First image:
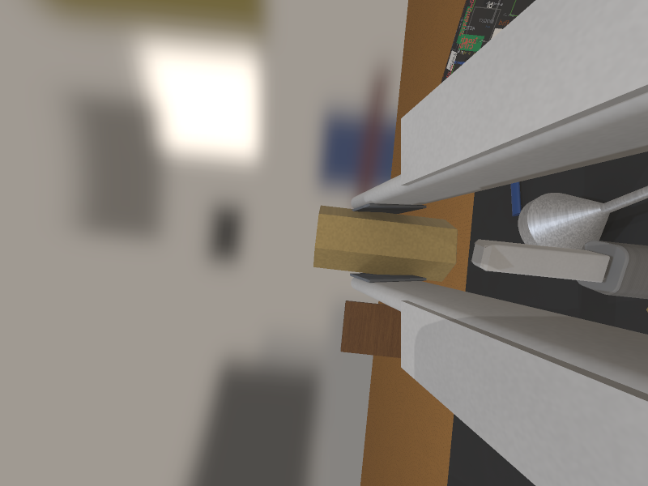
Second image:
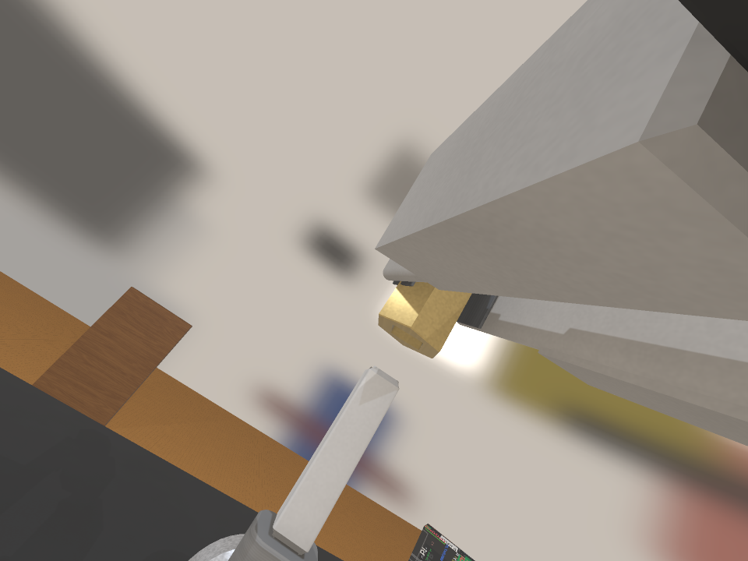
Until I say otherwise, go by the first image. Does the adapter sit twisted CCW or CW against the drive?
It sits twisted 10° CW.
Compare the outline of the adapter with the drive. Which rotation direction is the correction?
Counterclockwise
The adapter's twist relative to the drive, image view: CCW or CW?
CW
